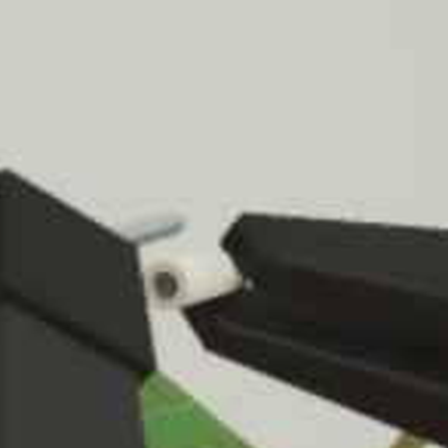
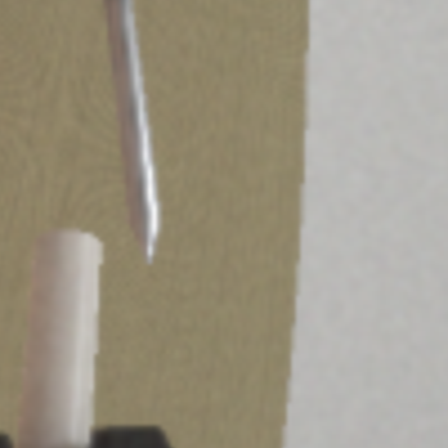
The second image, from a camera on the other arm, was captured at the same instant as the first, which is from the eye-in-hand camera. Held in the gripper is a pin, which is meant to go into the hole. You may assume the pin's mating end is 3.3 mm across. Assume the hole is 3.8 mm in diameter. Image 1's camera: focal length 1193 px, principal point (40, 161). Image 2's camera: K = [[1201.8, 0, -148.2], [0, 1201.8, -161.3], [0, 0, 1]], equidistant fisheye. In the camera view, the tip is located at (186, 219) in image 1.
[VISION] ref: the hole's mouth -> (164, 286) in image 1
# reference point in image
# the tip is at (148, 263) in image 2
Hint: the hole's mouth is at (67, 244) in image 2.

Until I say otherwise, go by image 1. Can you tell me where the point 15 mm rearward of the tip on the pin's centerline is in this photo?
(136, 234)

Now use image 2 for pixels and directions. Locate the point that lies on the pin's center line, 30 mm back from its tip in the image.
(120, 23)

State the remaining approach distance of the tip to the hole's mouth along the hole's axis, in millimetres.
0.2 mm

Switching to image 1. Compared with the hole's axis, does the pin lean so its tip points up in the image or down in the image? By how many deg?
Up, 4°

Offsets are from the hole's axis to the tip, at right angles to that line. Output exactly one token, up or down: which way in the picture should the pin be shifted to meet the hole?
down

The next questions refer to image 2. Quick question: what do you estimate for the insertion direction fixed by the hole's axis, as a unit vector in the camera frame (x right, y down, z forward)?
[-0.15, 0.71, -0.69]

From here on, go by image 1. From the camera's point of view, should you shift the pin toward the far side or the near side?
The far side

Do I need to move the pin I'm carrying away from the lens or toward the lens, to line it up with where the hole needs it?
I need to move it away from the lens.

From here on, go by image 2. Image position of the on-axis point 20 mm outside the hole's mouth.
(75, 75)

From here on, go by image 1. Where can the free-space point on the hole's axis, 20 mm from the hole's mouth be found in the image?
(106, 301)

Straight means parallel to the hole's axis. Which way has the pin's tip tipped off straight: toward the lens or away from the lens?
Toward the lens, by 5°.

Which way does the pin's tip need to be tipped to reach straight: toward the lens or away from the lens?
Away from the lens, by 5°.

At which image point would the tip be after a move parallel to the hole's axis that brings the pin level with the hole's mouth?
(186, 219)

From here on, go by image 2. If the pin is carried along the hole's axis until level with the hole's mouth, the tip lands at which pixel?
(148, 265)

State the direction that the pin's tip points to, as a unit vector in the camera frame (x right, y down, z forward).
[-0.03, 0.71, -0.71]

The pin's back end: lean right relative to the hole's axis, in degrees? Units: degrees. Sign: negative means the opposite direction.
-6

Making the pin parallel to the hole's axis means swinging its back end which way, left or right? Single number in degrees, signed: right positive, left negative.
6
